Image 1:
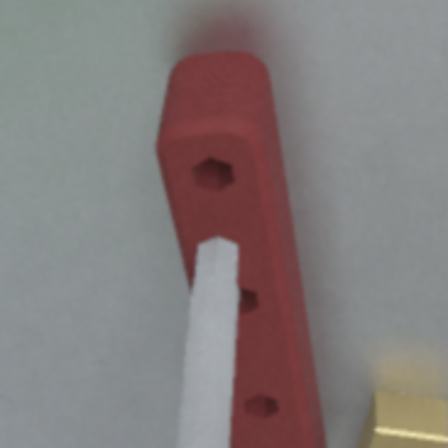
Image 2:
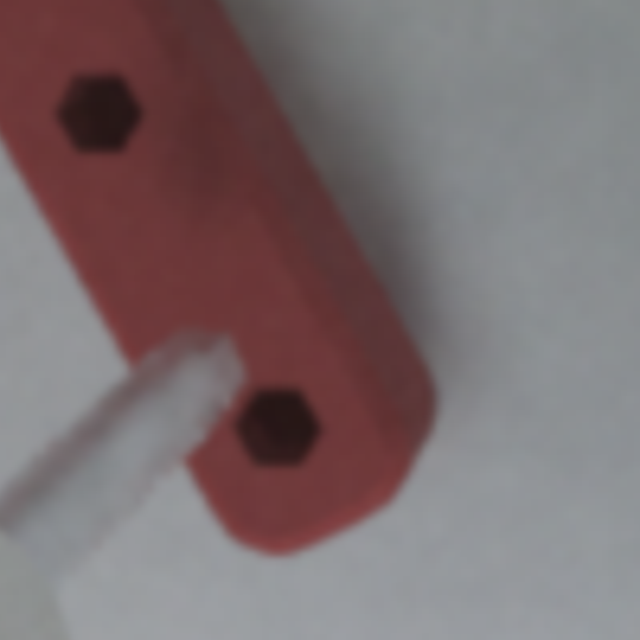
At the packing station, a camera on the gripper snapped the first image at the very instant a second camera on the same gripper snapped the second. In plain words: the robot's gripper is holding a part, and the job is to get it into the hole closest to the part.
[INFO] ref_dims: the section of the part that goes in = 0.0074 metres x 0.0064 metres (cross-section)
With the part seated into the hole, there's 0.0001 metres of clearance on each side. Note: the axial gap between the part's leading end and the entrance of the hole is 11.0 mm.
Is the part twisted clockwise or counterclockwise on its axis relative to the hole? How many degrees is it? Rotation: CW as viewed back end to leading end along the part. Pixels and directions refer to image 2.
clockwise, 7°
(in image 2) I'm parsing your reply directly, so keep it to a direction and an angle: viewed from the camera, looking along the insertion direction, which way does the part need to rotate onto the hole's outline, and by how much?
counterclockwise 7°
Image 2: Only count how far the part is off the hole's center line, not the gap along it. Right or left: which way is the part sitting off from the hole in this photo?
left
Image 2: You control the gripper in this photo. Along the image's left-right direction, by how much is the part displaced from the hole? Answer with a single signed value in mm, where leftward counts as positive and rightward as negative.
+4 mm
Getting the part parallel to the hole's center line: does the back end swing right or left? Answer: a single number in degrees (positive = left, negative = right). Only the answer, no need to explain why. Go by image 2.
-1
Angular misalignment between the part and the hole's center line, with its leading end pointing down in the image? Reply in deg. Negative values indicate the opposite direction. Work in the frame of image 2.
0
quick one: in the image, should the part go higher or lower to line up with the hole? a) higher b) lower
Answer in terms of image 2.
b
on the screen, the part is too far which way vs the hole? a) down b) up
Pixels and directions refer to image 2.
b
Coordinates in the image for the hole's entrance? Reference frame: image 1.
(213, 175)
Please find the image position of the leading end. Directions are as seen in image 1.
(218, 251)
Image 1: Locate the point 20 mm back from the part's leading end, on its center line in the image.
(211, 335)
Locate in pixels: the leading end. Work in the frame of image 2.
(201, 369)
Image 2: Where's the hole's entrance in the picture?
(277, 427)
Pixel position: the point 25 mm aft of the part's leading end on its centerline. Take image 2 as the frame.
(135, 434)
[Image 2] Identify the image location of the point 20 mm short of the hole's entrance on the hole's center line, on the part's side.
(236, 479)
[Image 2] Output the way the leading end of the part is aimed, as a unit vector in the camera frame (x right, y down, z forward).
[0.23, -0.09, 0.97]
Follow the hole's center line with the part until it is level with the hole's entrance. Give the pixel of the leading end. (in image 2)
(225, 345)
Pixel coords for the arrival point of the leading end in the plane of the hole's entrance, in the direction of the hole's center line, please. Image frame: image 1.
(223, 210)
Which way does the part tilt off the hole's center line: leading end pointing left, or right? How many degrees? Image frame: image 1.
left, 1°
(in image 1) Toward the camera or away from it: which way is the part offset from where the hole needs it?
Away
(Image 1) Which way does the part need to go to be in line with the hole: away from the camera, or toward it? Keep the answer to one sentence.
It needs to go toward the camera.
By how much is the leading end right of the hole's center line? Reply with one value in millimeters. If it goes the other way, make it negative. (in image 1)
2
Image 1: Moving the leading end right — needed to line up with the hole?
no
